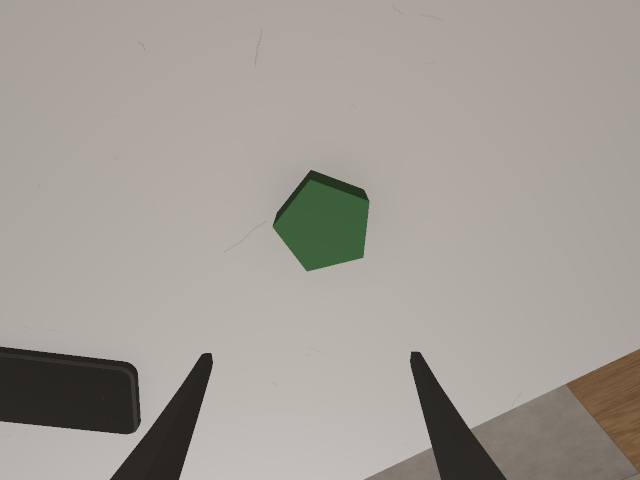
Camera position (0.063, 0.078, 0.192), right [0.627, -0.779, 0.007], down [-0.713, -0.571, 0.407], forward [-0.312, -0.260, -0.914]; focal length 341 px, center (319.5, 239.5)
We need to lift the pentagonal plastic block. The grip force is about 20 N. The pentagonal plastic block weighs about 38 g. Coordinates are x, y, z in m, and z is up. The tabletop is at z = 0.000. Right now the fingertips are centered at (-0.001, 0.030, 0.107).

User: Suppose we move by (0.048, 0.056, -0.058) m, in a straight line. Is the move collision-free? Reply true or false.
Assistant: true
